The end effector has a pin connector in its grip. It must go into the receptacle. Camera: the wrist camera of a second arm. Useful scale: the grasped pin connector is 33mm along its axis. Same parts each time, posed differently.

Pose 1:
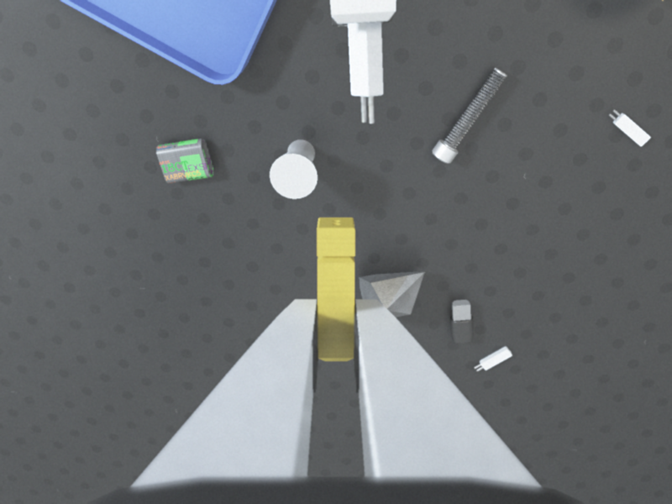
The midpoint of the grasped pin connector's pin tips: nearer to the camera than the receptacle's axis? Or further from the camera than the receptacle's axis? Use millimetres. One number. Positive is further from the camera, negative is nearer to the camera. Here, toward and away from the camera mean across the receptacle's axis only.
-4.3
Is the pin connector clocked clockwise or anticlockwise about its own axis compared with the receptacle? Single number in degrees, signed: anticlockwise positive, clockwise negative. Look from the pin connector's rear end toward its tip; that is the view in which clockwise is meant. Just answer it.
+31
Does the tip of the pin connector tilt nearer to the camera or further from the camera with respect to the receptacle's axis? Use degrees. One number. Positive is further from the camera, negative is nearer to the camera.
+3
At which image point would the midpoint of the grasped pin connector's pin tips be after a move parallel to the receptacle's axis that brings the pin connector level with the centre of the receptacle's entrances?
(366, 226)
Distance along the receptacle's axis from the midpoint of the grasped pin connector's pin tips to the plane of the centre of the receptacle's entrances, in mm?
28.1 mm

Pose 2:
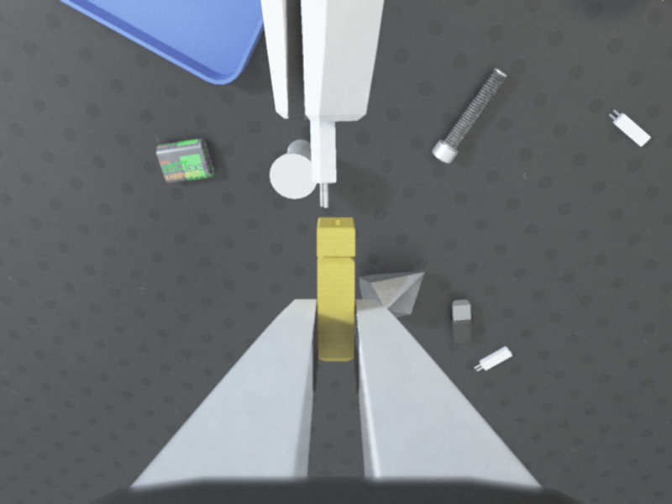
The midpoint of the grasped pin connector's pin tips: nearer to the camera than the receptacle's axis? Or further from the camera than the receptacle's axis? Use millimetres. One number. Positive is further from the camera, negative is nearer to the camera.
+1.7
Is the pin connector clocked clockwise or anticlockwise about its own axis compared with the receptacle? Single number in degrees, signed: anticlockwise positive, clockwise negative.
+19
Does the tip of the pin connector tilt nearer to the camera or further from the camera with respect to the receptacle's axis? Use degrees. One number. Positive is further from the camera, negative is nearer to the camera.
-5
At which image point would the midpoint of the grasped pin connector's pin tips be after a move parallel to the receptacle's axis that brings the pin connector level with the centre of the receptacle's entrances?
(324, 221)
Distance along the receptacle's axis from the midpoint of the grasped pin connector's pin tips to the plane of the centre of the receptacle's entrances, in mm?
4.3 mm

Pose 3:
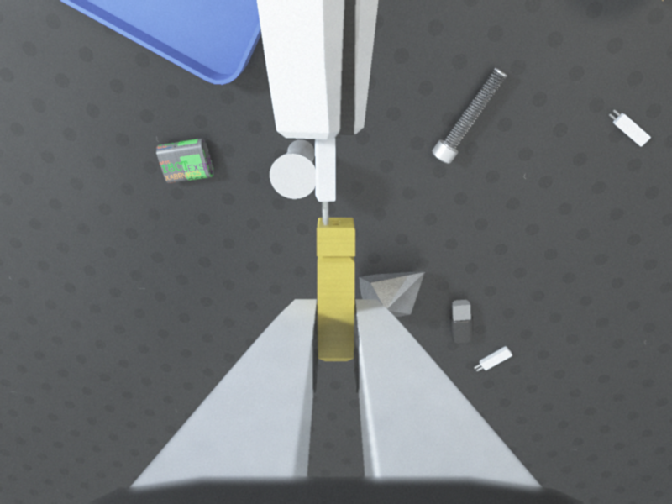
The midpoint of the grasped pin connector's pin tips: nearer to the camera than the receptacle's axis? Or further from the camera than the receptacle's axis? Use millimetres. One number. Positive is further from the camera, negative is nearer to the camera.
-1.1
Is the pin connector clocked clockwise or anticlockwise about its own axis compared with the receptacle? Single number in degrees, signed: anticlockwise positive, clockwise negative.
+7
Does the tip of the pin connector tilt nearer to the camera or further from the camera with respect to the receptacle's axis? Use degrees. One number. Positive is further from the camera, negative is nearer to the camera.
0
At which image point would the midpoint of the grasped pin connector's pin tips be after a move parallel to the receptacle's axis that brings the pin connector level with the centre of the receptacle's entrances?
(325, 223)
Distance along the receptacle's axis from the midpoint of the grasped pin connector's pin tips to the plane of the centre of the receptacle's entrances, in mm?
0.2 mm

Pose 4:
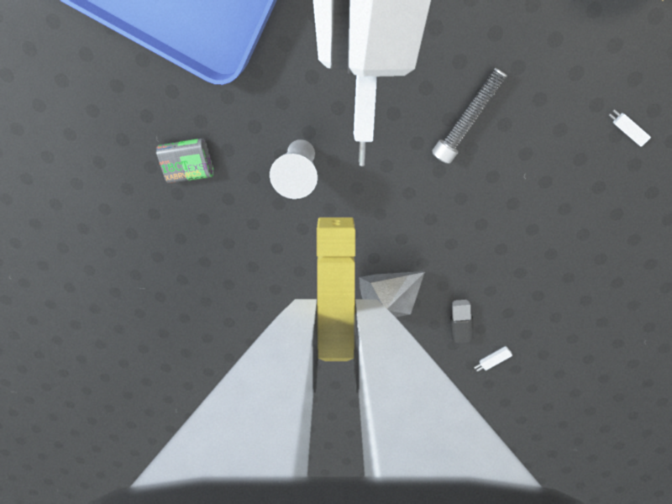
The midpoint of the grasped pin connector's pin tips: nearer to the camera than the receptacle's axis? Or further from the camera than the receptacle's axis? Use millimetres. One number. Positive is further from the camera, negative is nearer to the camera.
-0.8
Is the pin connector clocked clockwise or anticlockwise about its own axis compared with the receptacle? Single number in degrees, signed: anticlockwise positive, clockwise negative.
+1
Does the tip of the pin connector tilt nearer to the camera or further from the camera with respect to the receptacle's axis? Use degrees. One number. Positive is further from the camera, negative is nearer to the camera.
+8
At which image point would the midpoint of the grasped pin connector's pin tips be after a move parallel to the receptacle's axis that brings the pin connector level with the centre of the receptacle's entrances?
(360, 223)
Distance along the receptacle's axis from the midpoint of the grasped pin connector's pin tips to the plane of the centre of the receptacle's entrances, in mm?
16.9 mm

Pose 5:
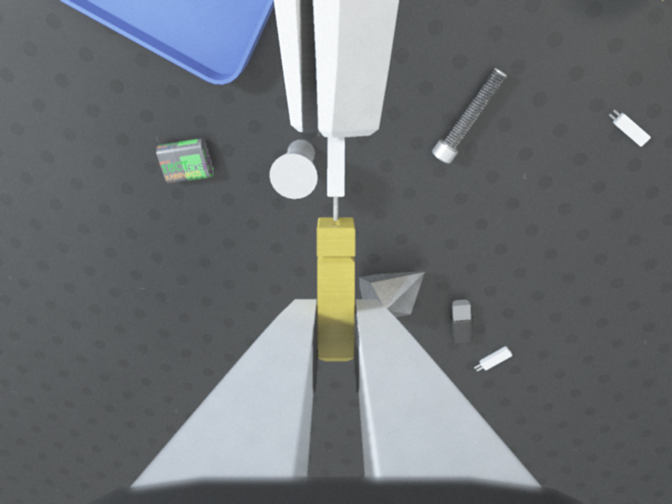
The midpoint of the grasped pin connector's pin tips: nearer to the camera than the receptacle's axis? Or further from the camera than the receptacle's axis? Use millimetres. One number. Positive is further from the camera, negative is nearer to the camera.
+2.7
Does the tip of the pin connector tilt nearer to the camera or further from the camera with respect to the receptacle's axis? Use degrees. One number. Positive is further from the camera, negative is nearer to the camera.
-5
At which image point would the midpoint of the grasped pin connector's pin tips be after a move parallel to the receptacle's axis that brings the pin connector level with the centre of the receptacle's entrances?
(336, 220)
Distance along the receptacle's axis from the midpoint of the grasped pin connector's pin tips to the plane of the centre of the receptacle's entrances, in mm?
0.4 mm

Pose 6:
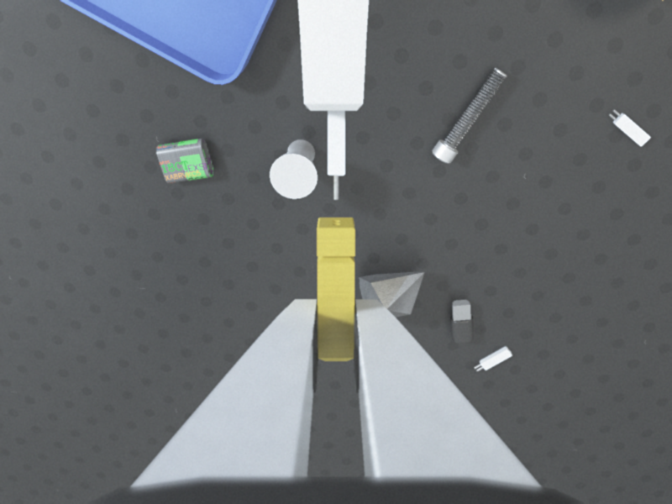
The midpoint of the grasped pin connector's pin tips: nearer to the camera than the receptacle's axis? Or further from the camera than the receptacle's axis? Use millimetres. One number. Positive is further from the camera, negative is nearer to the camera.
+0.1
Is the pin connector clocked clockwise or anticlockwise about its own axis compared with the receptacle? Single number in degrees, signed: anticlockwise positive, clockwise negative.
0
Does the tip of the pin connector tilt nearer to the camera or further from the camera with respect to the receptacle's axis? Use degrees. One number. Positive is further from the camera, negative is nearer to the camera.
0
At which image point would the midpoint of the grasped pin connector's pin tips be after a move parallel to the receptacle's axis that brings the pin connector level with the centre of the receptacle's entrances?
(336, 222)
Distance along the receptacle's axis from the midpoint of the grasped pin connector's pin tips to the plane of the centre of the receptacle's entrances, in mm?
7.1 mm

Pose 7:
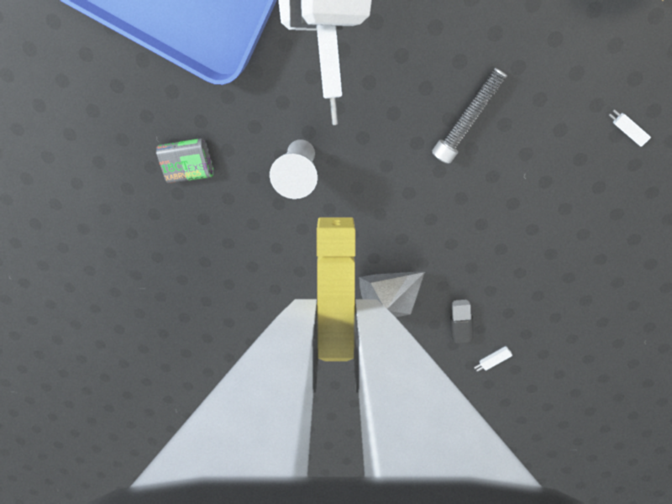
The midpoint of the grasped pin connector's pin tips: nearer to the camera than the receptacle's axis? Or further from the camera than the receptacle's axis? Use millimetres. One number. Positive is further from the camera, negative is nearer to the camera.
-3.0
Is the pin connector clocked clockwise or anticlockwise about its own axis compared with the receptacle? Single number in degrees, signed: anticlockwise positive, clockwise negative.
+1
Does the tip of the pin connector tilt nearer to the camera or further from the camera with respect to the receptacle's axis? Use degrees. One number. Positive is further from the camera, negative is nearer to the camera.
0
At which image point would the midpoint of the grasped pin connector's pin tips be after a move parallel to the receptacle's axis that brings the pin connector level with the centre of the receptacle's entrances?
(335, 225)
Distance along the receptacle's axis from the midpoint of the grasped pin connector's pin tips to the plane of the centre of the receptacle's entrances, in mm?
27.6 mm

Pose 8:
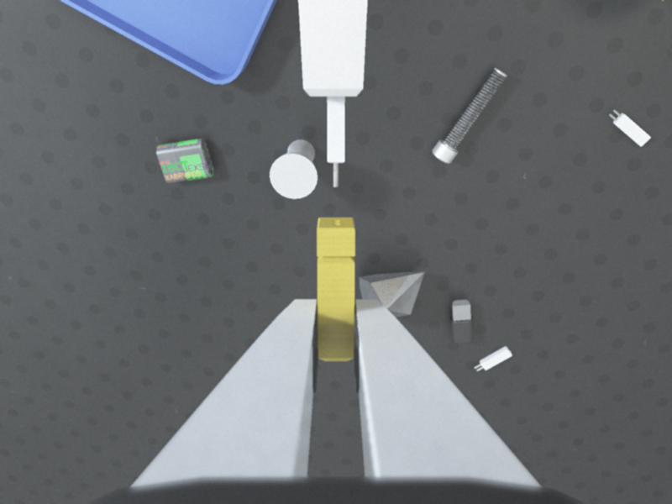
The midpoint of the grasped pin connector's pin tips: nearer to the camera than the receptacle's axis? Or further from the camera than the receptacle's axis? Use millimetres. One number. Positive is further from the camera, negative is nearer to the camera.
0.0
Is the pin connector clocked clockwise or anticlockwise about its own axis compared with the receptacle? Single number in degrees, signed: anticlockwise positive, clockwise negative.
0
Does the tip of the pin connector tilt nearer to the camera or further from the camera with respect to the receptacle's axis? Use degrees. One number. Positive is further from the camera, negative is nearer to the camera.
0
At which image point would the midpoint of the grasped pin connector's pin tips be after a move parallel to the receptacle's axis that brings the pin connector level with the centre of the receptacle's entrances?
(336, 222)
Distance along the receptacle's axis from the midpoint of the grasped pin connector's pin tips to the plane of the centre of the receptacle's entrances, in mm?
10.6 mm
